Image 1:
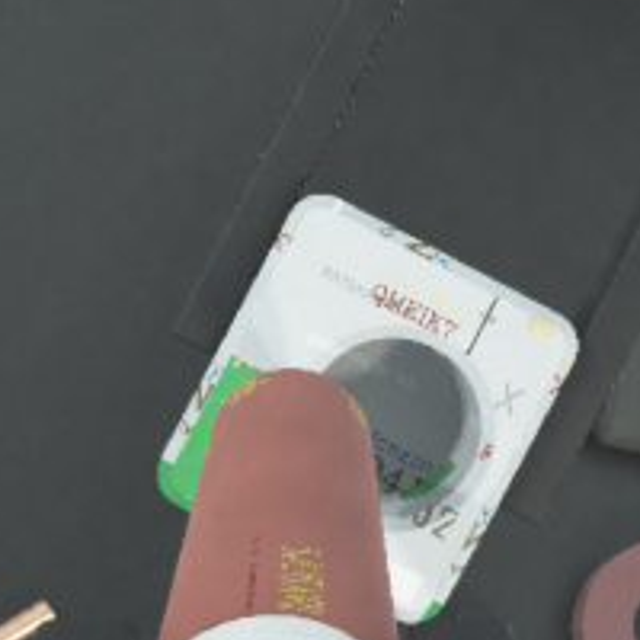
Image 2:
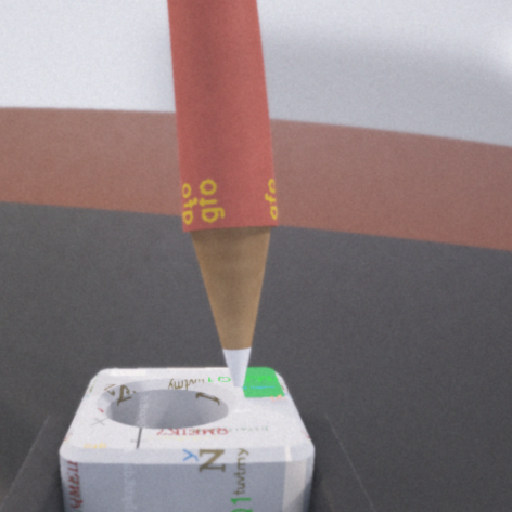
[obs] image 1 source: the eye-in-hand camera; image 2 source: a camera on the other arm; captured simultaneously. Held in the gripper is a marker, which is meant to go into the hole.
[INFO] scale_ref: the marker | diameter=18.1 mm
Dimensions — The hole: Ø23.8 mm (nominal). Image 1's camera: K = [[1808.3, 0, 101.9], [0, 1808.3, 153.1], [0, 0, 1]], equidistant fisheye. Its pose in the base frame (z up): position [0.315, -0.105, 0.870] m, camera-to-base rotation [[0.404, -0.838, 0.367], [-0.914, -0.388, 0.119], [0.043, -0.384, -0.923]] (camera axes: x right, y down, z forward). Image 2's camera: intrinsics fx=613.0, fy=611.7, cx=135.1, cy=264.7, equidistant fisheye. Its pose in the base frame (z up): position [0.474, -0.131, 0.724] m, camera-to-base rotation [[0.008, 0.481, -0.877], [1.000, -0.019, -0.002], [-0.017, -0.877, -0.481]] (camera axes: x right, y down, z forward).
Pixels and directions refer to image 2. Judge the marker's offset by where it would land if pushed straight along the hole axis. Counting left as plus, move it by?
13.7 mm

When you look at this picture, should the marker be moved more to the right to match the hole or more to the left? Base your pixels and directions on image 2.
left

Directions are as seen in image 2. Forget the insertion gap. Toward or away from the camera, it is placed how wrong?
Too far away from the camera

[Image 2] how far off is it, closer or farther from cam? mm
farther, 2.1 mm

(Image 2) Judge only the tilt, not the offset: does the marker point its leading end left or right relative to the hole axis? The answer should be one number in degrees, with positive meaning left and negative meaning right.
-3

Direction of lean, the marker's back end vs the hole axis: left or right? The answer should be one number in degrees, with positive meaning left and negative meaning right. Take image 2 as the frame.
3

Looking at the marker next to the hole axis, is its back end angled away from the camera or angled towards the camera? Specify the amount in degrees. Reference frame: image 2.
7 degrees away

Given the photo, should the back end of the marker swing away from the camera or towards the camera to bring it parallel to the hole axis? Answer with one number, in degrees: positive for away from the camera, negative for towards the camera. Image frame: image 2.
-7
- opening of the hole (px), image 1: [392, 429]
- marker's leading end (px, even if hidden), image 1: [293, 393]
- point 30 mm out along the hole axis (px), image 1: [409, 452]
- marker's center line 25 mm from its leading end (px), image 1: [291, 436]
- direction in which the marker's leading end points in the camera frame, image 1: [0.11, -0.07, 0.99]
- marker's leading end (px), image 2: [238, 386]
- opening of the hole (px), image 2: [167, 401]
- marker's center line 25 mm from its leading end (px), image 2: [232, 257]
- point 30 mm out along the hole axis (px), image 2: [164, 245]
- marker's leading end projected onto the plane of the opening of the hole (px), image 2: [238, 396]
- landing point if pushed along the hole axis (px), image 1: [293, 392]
